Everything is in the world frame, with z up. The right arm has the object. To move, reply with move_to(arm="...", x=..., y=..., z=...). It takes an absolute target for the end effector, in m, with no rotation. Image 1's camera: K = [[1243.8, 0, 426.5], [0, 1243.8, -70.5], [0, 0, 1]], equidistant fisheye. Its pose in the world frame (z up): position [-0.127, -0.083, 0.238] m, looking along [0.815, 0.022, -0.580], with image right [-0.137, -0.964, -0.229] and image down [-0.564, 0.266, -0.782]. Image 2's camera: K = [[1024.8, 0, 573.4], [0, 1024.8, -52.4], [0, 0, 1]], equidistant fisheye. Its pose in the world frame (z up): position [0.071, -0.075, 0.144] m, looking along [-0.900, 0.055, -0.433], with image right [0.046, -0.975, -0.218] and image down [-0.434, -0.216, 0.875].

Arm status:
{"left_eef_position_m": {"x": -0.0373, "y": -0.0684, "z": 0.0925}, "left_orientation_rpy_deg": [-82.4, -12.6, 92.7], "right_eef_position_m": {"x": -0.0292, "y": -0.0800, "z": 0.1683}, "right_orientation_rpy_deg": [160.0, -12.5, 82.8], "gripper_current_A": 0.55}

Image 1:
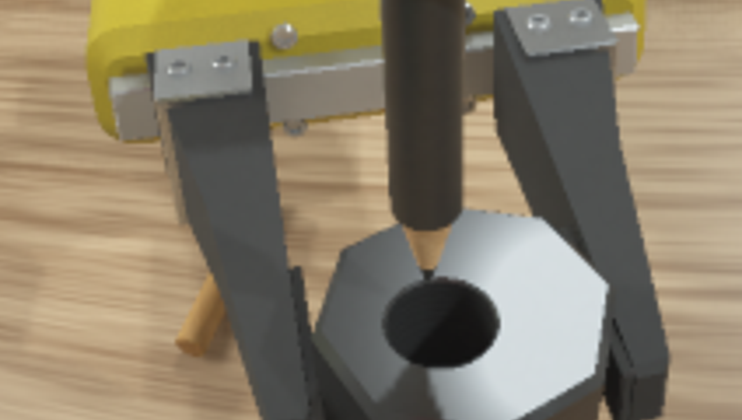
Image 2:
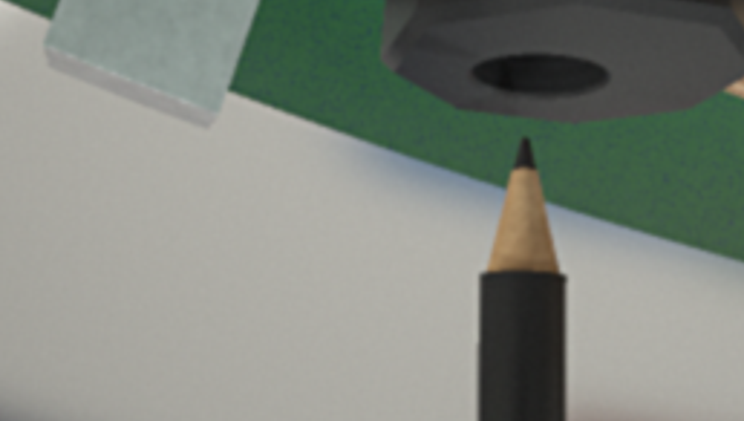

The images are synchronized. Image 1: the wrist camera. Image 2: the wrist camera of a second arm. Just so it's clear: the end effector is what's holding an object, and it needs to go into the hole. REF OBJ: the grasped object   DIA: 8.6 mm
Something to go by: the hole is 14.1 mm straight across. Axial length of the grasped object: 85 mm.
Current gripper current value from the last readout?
0.55 A
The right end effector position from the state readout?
{"x": -0.0292, "y": -0.0800, "z": 0.1683}
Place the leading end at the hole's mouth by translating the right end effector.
move_to(arm="right", x=-0.0308, y=-0.0798, z=0.1612)
